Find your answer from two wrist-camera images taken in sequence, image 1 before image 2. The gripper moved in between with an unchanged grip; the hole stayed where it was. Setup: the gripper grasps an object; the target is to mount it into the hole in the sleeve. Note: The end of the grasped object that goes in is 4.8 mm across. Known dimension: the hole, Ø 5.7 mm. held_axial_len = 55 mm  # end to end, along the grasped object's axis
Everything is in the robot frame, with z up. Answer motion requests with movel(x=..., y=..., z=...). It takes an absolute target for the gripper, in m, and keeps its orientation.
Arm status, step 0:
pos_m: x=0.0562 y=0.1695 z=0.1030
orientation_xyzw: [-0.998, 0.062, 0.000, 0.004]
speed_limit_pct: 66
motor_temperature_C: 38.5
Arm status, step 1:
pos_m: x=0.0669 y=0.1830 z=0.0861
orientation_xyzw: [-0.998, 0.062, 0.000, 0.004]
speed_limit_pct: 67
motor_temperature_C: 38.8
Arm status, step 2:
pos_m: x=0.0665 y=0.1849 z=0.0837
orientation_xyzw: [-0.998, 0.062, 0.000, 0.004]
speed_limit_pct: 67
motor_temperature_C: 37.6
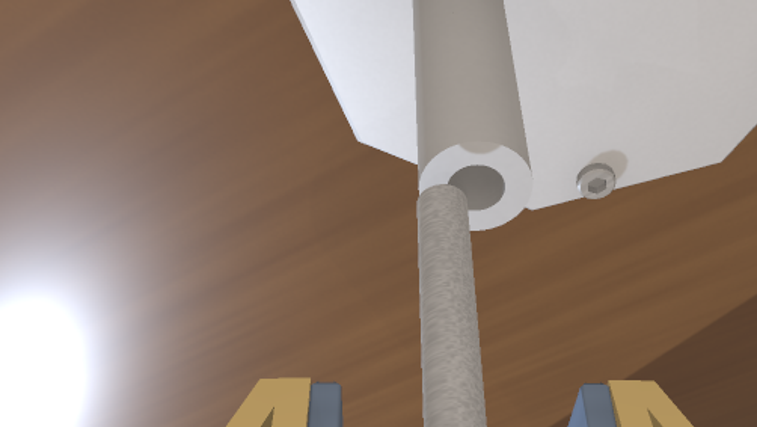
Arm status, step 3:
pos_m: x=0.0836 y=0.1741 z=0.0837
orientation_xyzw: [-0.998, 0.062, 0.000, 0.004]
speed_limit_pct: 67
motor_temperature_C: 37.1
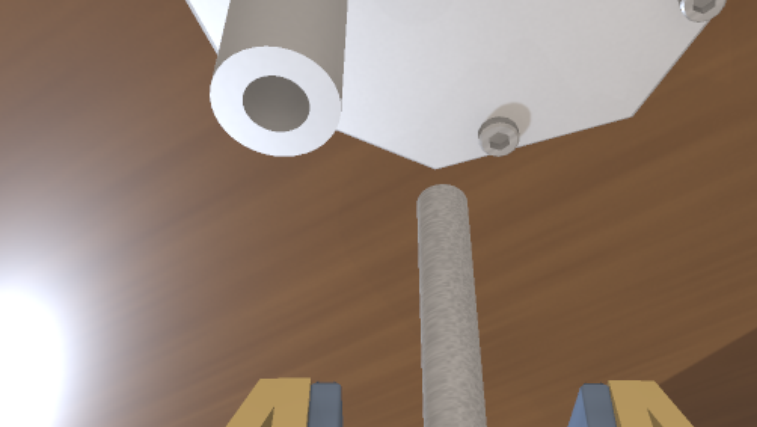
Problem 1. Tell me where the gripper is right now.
x=0.0836 y=0.1741 z=0.0837
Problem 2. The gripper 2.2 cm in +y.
movel(x=0.0836, y=0.1961, z=0.0837)
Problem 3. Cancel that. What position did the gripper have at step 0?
x=0.0562 y=0.1695 z=0.1030
